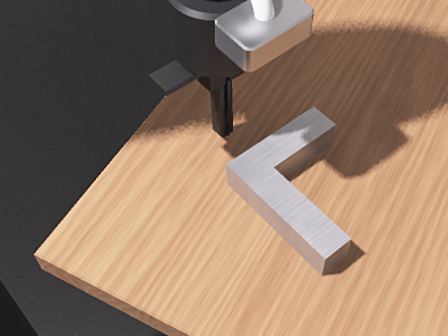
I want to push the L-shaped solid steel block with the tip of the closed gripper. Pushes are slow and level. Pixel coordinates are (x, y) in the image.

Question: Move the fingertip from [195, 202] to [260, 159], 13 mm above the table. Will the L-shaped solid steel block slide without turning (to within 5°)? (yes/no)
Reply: no

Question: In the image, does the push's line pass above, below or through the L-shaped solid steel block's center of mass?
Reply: Above it

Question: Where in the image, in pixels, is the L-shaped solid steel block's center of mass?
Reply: [288, 184]

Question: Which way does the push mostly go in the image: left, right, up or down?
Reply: right
